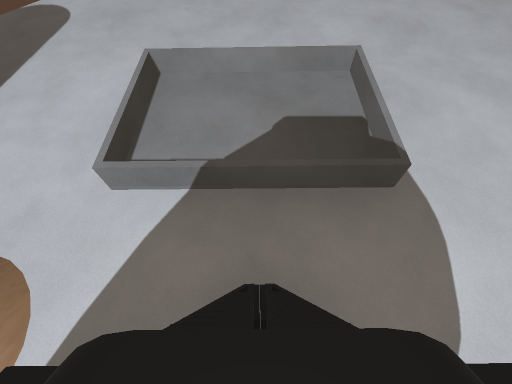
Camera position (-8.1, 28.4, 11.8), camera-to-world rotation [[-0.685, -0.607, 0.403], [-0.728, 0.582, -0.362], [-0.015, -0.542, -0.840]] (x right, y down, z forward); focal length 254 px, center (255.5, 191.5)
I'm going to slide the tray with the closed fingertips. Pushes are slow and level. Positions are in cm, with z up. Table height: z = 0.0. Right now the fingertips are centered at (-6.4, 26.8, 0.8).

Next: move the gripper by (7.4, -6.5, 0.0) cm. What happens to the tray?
It slides along with almost no turn.

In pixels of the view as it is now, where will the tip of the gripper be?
(252, 124)

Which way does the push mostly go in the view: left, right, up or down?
up

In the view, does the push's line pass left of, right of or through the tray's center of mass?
Through it
